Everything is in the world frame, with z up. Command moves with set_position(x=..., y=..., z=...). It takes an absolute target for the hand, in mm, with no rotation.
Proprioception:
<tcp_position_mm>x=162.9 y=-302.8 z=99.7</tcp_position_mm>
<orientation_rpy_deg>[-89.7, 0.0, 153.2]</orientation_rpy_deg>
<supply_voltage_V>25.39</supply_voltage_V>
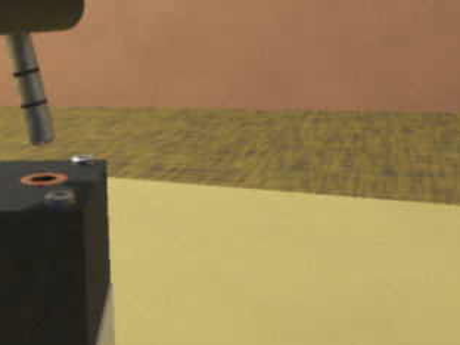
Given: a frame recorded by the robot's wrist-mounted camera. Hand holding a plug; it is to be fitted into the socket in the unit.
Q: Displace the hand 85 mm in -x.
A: set_position(x=77.9, y=-302.8, z=99.7)
